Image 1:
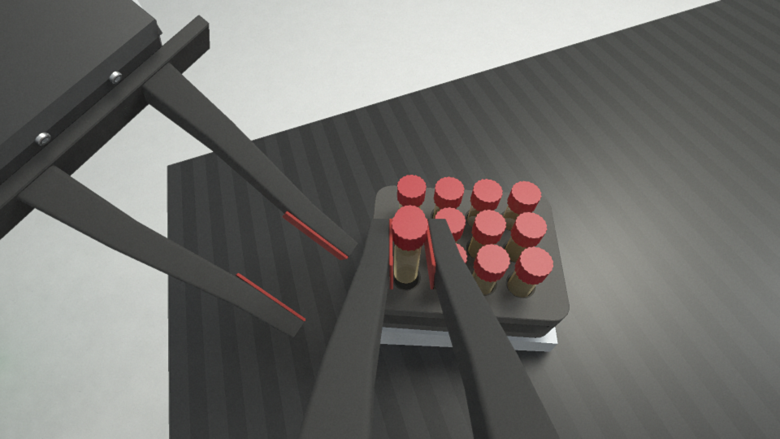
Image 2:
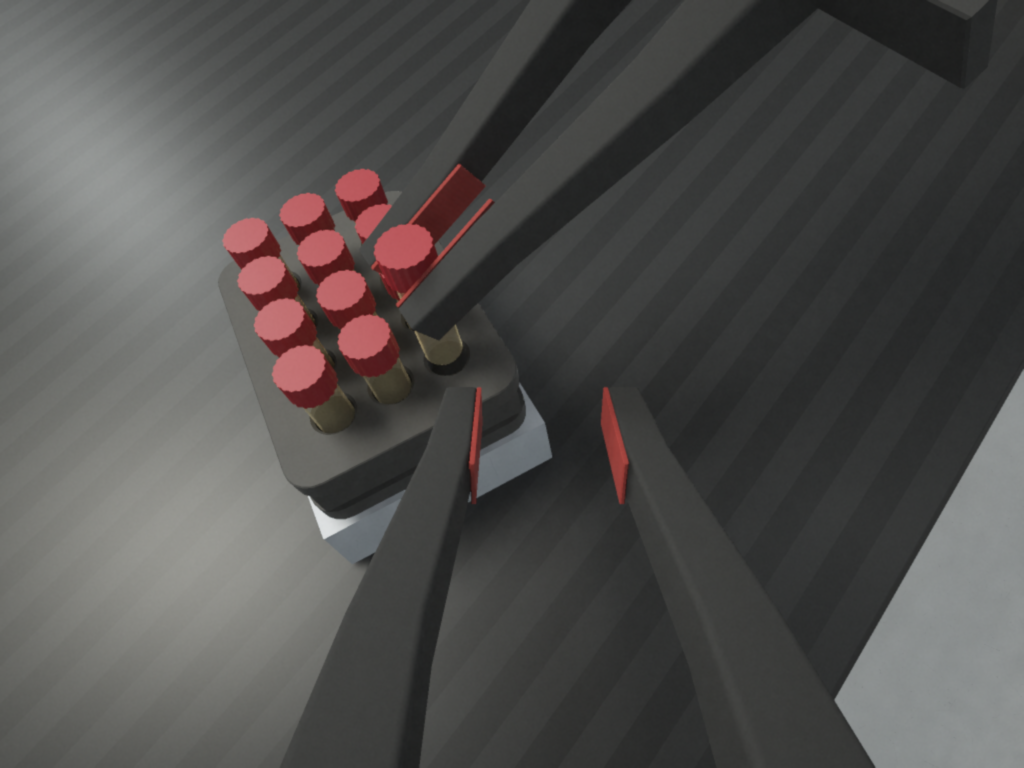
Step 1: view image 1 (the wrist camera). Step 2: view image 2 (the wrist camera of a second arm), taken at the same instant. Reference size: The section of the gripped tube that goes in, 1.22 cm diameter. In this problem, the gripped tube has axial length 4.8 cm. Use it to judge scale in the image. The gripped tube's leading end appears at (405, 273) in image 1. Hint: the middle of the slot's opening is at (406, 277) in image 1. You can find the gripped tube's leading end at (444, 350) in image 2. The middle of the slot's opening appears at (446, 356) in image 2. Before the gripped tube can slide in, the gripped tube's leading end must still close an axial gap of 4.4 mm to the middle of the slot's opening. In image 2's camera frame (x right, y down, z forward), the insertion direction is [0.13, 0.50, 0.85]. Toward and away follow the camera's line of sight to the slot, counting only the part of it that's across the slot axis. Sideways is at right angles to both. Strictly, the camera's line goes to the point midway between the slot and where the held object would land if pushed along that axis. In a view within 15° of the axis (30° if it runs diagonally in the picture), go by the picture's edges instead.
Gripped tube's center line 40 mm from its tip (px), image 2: (411, 266)
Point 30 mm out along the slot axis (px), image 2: (424, 298)
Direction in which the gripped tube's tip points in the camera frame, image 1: [0.00, 0.55, 0.84]
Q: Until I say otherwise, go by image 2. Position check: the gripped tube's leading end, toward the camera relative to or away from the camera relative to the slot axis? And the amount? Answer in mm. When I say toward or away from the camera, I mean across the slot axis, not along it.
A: 0 mm
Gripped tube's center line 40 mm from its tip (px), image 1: (409, 233)
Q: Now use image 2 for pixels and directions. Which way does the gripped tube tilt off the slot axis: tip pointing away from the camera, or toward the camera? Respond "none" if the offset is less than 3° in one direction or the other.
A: none
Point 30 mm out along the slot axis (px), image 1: (408, 249)
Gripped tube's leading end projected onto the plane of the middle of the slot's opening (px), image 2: (447, 357)
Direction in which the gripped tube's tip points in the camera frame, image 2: [0.13, 0.51, 0.85]
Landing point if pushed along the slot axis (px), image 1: (405, 276)
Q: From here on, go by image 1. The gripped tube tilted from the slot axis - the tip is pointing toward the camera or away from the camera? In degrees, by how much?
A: 0.0°
